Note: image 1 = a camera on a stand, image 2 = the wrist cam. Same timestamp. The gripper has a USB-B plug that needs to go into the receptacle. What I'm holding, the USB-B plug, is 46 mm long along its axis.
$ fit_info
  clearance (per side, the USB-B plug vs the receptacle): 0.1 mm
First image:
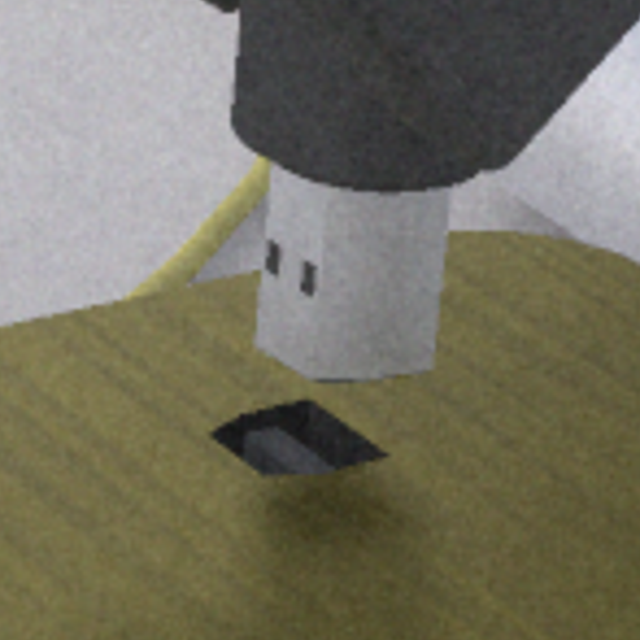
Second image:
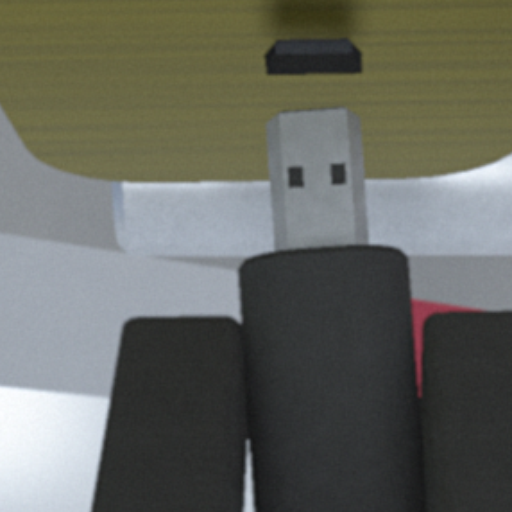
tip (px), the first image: (337, 358)
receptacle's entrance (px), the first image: (292, 440)
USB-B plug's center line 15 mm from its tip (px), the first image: (362, 100)
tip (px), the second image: (312, 120)
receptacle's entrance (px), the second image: (313, 57)
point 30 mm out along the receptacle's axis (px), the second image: (318, 410)
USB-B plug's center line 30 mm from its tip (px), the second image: (337, 472)
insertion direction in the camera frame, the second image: [-0.01, -0.99, 0.17]
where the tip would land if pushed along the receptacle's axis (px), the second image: (312, 69)
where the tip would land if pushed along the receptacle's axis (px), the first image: (332, 432)

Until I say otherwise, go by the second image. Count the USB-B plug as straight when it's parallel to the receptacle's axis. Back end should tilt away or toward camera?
toward

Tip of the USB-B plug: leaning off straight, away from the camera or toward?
Toward

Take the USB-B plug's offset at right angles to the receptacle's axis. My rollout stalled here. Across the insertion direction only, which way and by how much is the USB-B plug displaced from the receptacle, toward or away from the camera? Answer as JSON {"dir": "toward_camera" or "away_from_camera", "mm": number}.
{"dir": "away_from_camera", "mm": 2.5}
